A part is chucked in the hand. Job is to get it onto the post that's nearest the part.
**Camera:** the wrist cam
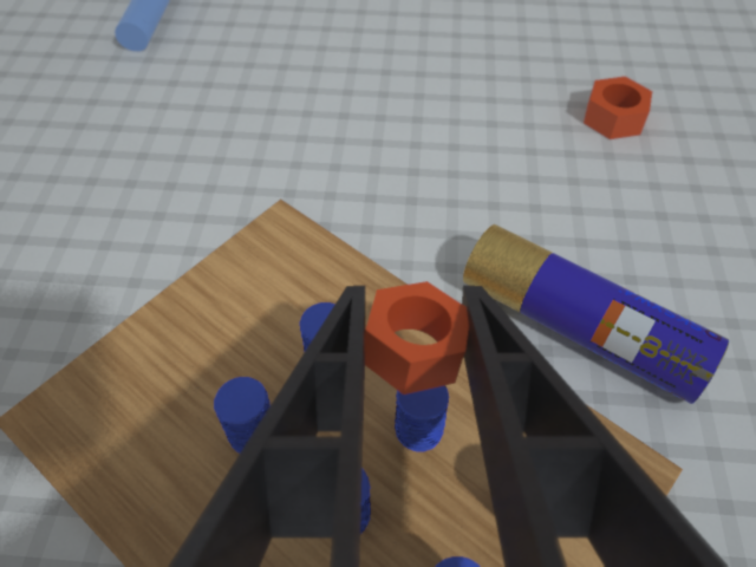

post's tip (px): [422, 394]
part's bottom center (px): [412, 352]
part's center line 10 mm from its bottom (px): [419, 320]
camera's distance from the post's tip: 15.2 cm
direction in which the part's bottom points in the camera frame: [-0.11, 0.71, 0.70]
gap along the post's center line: 14.3 mm
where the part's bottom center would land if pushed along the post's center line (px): [409, 385]
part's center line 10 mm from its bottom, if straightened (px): [414, 326]

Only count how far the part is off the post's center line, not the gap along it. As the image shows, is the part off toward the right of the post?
No

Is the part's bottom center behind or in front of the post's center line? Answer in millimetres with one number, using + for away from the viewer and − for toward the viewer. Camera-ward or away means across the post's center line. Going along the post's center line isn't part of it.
+1.9

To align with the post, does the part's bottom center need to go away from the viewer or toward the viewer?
toward

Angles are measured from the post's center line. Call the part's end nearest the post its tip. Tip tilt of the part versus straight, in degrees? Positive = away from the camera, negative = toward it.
-9°

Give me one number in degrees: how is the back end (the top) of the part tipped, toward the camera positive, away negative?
-9°

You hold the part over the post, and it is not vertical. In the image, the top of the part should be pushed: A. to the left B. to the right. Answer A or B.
A

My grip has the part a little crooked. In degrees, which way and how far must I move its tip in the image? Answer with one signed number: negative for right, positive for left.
-5°
